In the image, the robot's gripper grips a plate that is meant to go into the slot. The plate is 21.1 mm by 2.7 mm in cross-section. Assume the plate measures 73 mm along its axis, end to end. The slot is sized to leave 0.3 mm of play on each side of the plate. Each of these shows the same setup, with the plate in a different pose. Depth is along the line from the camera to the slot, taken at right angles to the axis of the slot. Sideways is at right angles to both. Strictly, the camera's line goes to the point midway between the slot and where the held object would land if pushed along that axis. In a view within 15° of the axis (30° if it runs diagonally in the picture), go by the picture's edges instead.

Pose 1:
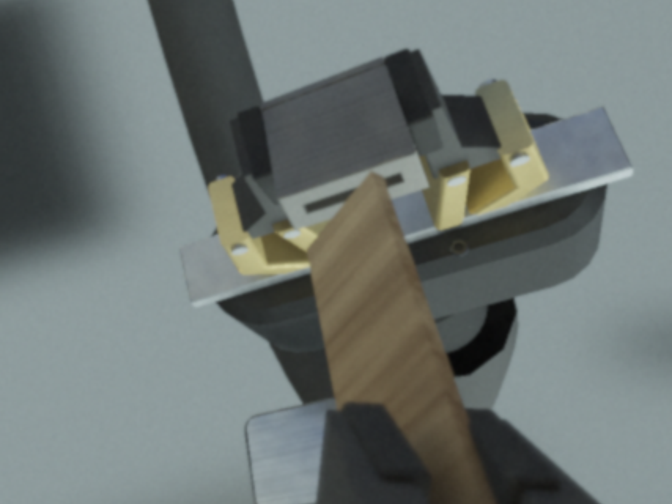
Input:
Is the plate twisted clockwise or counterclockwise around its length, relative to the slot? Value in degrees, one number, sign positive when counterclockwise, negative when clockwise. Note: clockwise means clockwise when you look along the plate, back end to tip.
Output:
36
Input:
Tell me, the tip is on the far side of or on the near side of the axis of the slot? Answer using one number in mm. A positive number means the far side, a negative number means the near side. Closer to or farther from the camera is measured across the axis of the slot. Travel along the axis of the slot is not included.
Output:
-13.8
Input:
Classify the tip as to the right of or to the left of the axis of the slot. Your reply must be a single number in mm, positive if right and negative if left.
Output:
-2.7
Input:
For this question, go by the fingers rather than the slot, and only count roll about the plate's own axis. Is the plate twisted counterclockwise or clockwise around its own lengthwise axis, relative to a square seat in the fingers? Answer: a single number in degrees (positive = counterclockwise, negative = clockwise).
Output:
-24
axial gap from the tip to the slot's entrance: 17.5 mm

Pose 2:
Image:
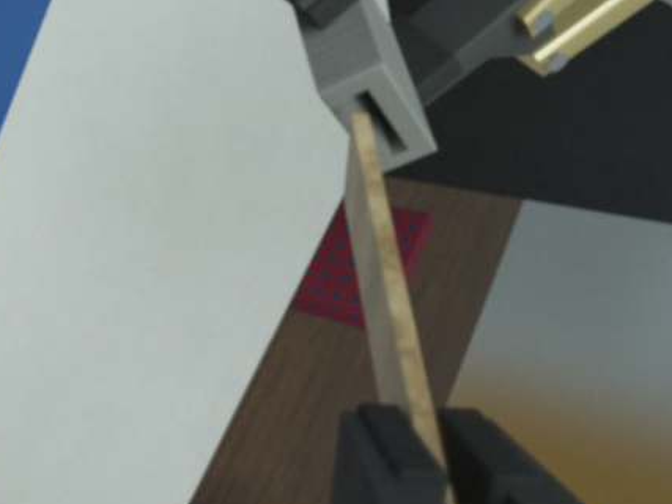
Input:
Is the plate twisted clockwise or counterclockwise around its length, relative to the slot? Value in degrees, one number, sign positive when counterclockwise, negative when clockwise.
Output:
-27
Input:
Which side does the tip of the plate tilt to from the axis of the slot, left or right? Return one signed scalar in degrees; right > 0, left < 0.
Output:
4
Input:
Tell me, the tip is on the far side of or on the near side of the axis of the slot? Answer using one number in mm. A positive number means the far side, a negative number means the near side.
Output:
0.7
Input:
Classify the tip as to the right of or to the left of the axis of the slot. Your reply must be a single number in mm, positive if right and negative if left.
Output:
-5.9
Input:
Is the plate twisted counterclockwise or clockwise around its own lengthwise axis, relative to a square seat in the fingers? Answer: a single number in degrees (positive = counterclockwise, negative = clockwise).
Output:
10
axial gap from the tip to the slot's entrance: 4.4 mm

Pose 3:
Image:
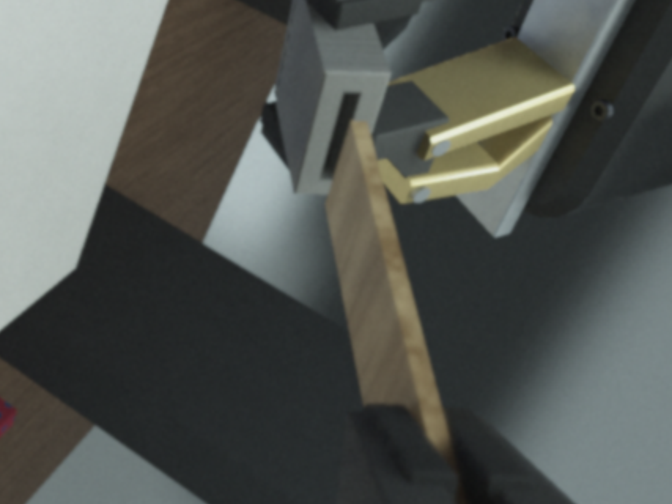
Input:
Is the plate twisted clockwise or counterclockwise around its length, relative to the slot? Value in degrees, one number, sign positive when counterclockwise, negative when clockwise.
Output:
0
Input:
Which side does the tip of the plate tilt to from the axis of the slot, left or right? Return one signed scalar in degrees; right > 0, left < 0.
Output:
1
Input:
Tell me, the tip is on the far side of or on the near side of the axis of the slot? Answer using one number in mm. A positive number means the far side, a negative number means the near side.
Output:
0.1
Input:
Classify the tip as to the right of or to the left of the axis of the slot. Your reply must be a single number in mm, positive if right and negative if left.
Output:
-0.2
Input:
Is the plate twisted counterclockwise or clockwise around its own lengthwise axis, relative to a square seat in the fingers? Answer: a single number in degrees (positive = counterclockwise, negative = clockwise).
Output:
0
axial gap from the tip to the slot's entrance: 6.9 mm

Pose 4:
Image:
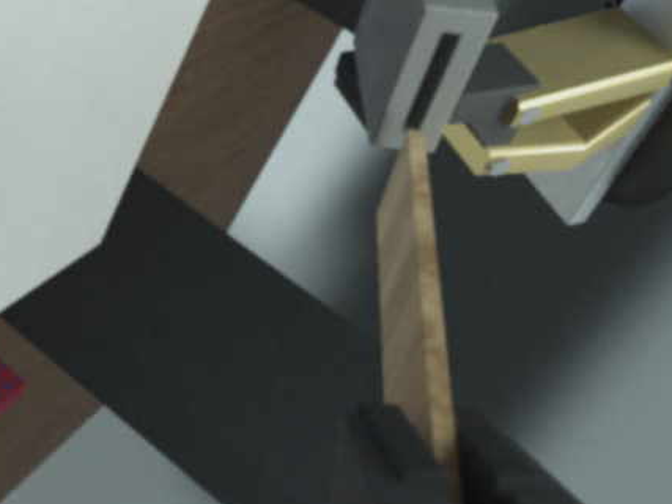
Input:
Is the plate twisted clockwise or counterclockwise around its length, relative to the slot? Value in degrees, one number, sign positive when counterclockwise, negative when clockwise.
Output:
2
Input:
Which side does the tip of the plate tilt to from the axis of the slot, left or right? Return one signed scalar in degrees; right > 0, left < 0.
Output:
5
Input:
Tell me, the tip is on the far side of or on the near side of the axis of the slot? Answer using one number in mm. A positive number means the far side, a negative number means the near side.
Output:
15.1
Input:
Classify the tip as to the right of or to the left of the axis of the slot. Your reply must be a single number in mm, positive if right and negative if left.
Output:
-8.0
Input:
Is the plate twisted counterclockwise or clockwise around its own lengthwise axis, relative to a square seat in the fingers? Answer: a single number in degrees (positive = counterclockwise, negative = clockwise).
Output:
0
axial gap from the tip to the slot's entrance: 4.1 mm

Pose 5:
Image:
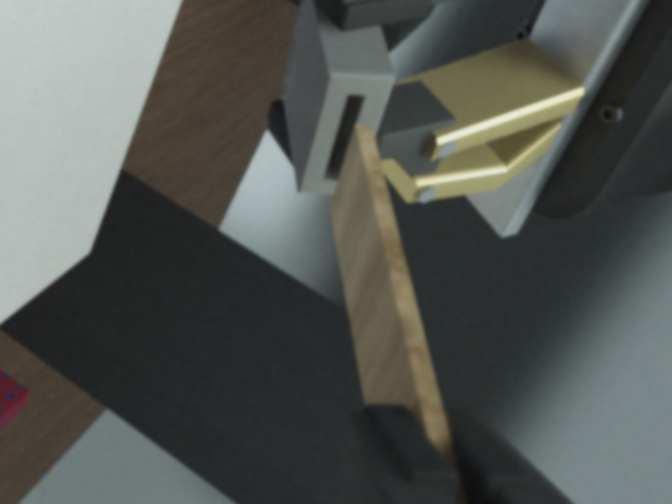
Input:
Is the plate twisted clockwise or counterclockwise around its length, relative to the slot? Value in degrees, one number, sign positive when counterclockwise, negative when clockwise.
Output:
0
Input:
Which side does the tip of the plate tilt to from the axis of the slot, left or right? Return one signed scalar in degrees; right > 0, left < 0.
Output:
0
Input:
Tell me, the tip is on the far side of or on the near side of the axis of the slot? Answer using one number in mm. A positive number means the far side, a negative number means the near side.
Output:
0.0
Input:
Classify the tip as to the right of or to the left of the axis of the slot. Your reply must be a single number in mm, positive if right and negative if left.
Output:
0.0
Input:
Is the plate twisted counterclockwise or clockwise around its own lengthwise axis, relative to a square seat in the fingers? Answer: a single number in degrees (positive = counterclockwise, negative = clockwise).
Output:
0
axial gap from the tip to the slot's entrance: 7.7 mm

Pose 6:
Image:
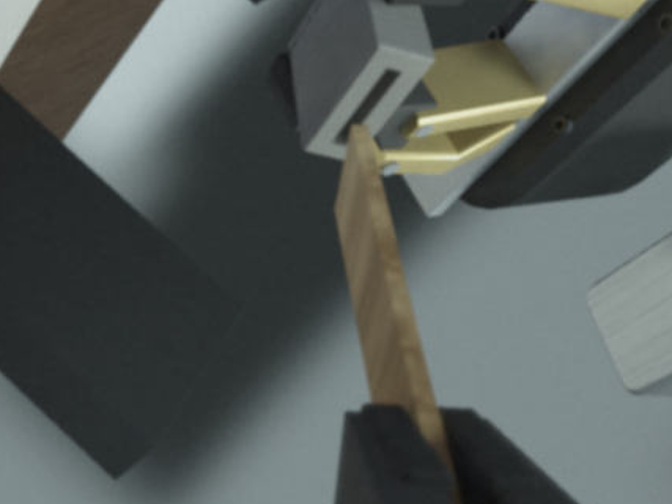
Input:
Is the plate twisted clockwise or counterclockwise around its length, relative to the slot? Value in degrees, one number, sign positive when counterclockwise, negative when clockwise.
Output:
20
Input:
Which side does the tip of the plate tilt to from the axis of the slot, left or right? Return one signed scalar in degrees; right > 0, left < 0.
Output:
-2
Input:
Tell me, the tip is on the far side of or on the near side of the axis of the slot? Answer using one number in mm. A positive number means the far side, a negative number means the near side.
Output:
-2.8
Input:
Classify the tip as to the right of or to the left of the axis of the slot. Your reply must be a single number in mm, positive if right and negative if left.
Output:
-4.5
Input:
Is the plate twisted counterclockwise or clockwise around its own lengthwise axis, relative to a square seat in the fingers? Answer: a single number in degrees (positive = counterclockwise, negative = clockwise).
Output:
5
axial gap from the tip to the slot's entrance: 16.4 mm

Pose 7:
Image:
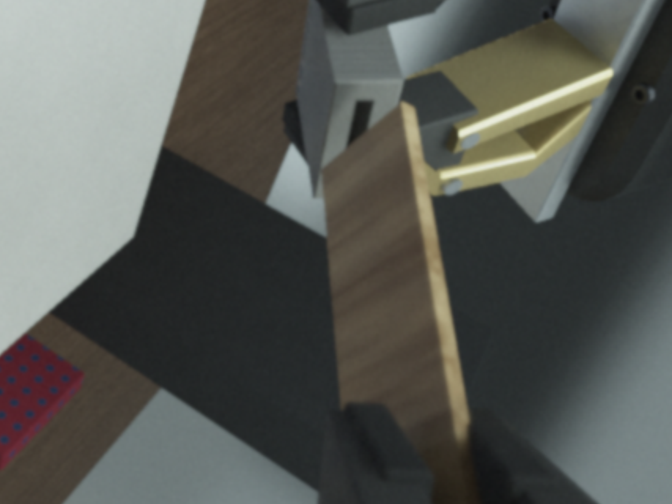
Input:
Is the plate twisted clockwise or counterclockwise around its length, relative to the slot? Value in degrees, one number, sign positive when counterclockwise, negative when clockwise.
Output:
-30
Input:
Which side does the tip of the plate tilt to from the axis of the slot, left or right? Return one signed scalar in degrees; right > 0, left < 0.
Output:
4
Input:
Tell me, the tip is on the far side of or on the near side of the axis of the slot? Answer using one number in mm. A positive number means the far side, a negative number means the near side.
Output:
-6.2
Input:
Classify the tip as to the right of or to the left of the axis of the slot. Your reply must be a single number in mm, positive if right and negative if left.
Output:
1.9
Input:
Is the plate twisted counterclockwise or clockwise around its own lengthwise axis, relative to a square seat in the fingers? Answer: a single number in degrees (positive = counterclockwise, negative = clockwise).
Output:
-25
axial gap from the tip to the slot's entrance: 5.3 mm

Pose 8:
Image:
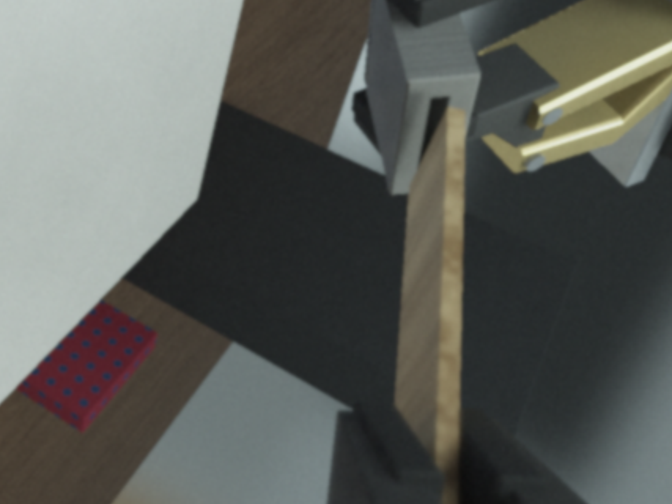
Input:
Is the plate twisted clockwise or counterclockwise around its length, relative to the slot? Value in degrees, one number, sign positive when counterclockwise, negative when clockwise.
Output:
-10
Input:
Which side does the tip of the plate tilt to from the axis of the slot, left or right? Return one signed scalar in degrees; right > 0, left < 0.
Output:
12
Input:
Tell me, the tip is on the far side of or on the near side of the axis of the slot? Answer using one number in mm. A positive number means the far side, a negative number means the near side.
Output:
-1.9
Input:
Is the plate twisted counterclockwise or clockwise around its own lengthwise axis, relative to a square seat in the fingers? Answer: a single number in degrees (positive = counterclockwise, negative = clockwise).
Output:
0
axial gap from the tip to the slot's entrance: 3.9 mm
